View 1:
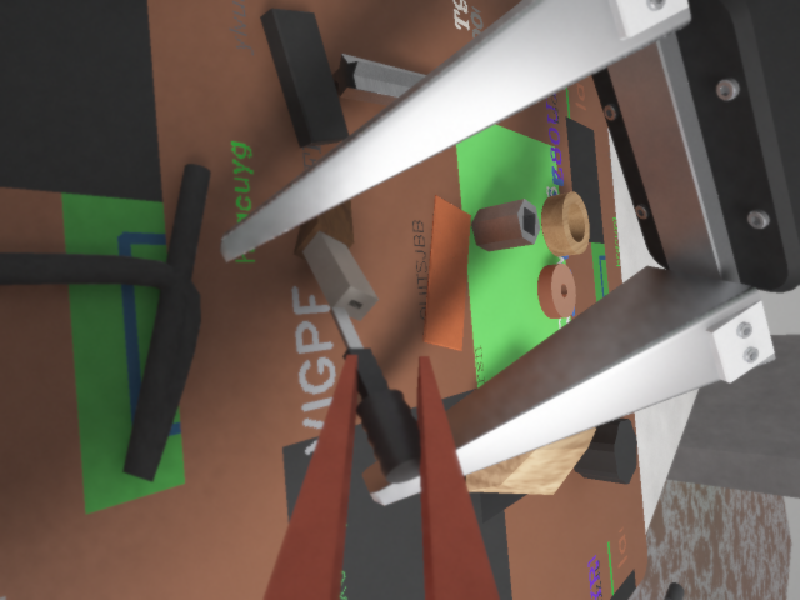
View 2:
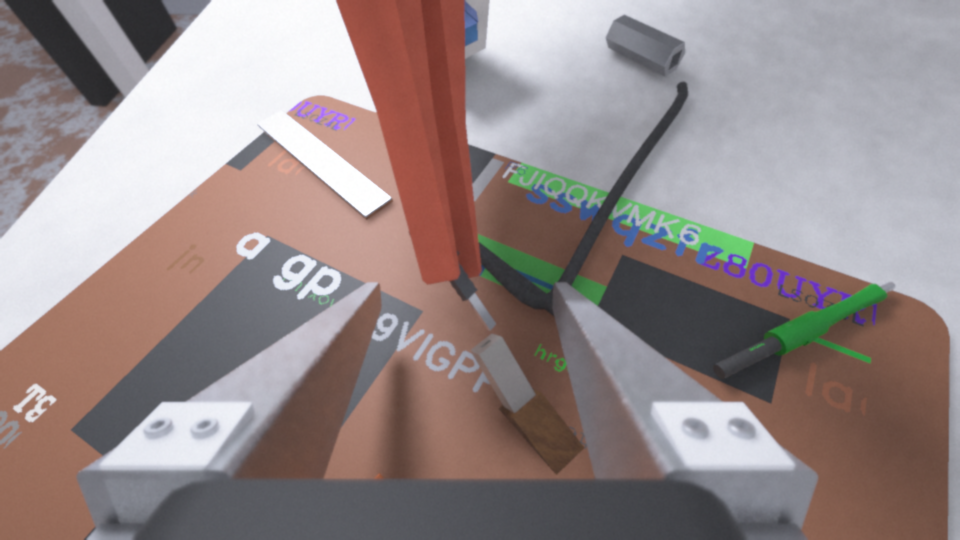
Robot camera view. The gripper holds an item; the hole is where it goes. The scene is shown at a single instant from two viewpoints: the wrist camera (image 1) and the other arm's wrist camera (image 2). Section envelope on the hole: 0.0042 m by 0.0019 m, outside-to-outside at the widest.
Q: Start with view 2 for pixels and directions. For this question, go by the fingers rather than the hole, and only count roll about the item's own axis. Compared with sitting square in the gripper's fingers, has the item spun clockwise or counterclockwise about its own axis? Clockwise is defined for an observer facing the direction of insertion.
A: Clockwise
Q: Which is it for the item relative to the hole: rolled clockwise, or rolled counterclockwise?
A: Counterclockwise
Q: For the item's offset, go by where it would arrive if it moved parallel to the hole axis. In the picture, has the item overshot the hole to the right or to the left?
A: It has overshot to the right.
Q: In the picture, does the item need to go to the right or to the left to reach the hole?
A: It needs to go to the left.
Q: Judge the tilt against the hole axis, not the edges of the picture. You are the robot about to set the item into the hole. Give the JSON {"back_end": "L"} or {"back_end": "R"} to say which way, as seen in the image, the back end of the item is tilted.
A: {"back_end": "L"}
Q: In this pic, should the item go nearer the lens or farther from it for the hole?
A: Nearer
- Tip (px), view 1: (337, 309)
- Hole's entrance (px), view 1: (355, 304)
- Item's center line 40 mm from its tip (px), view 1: (398, 443)
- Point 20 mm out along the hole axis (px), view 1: (384, 356)
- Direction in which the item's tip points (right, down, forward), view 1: [-0.39, -0.68, 0.62]
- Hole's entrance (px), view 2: (485, 343)
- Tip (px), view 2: (492, 327)
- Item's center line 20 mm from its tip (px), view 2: (462, 283)
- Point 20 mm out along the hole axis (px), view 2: (458, 298)
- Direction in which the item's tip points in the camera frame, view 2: [0.55, 0.81, 0.21]
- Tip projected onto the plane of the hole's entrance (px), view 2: (495, 333)
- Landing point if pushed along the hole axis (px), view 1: (333, 302)
